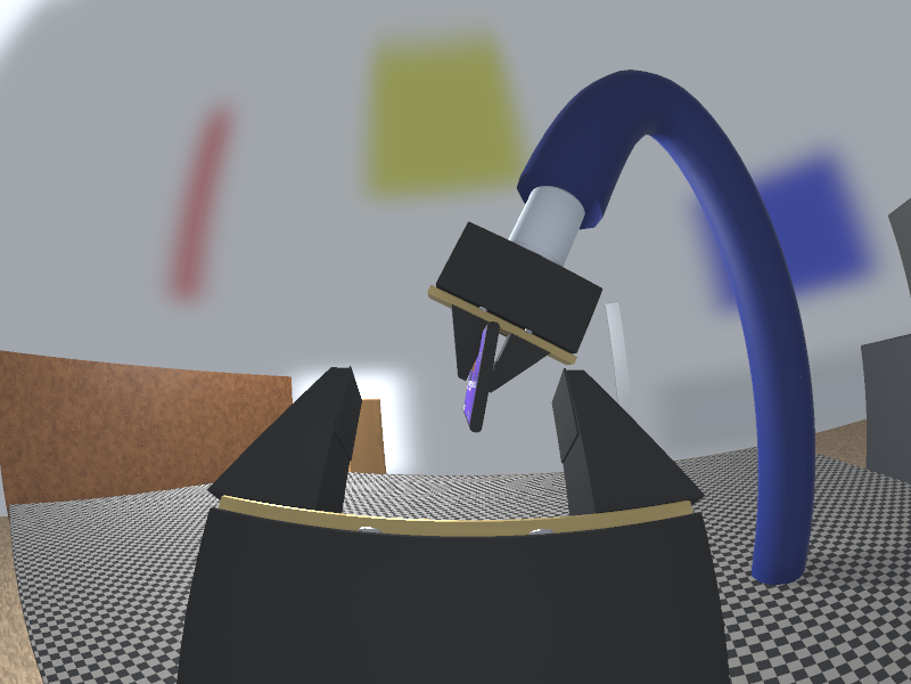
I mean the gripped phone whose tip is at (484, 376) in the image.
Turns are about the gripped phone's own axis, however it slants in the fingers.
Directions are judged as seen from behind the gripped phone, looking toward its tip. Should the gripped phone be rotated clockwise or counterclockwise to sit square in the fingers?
counterclockwise
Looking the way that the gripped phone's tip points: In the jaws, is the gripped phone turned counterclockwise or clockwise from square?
clockwise
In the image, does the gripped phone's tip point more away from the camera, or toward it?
toward
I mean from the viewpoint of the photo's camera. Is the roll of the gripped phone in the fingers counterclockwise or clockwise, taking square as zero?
counterclockwise
